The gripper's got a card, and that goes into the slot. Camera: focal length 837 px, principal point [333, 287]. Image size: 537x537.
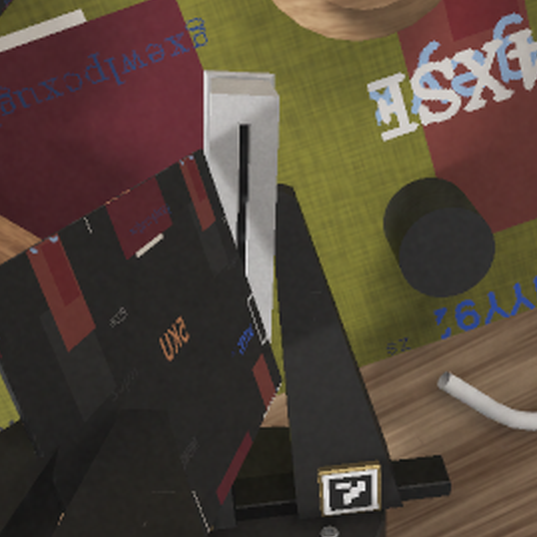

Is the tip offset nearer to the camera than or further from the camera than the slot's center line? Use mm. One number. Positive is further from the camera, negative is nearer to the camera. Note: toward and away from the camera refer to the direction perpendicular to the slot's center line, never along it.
+2.9

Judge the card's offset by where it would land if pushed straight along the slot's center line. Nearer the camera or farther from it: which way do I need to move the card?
Nearer the camera.

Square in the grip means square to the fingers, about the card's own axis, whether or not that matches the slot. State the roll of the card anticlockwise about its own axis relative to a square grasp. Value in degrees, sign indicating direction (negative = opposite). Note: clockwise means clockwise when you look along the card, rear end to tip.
+20

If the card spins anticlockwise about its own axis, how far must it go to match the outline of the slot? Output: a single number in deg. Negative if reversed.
-20

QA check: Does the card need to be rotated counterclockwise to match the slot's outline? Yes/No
No

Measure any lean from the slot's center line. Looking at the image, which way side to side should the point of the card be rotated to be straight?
Left

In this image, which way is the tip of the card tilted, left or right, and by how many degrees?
Right, 17 degrees

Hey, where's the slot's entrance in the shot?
[241, 253]

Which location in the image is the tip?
[242, 269]

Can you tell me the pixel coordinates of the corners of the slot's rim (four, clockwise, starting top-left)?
[240, 127], [249, 128], [242, 367], [234, 367]

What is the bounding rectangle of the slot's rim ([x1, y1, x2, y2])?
[234, 127, 249, 367]

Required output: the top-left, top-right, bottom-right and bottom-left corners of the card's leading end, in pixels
[201, 155], [204, 154], [281, 374], [277, 375]

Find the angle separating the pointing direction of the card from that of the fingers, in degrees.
12°

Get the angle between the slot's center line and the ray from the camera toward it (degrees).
17°

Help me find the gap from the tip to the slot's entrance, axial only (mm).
2.7 mm

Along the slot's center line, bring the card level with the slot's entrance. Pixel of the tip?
[242, 265]

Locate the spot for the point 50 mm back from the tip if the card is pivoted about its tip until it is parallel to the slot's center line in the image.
[254, 365]
